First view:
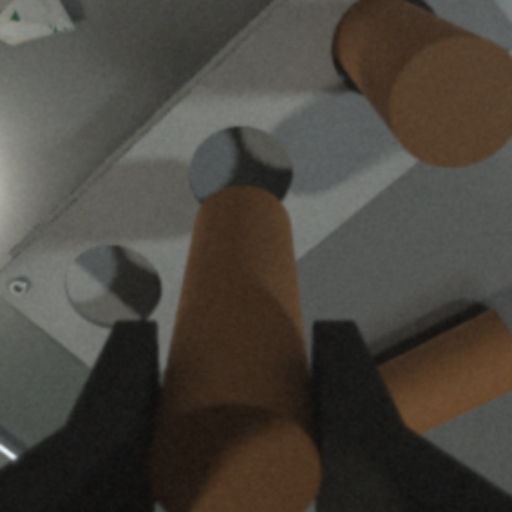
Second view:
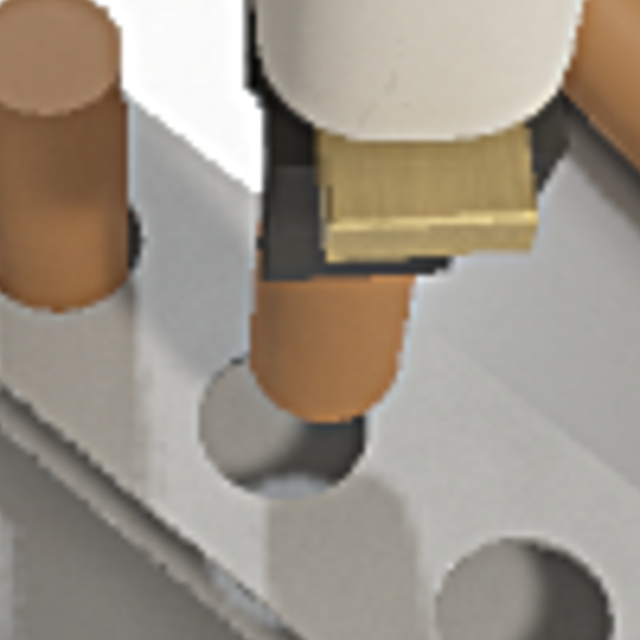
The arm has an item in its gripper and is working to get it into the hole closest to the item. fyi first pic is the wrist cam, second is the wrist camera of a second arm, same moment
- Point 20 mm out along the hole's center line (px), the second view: [290, 350]
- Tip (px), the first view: [242, 230]
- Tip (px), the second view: [324, 354]
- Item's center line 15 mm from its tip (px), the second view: [331, 298]
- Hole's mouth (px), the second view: [283, 422]
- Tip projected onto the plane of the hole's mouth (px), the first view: [241, 193]
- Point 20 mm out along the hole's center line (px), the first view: [241, 213]
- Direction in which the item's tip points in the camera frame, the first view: [0.03, -0.33, 0.94]
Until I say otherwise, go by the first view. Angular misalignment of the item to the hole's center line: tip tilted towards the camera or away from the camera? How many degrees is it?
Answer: 0°
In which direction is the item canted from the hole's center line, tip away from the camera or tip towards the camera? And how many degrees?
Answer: 0°
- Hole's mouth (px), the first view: [240, 175]
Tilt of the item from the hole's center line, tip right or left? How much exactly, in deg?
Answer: Right, 2°
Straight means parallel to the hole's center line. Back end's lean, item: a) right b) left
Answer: b
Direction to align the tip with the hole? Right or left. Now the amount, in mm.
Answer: 0 mm
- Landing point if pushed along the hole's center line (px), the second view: [316, 419]
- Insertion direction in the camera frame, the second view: [0.00, 0.44, 0.90]
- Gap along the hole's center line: 18 mm
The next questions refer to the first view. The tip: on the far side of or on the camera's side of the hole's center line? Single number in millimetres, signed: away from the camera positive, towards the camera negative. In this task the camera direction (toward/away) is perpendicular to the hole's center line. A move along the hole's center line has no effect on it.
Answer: 5
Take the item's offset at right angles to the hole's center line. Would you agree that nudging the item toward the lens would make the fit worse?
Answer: No
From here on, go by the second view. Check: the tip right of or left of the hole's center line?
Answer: Right
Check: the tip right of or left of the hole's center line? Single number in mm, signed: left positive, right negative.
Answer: -4
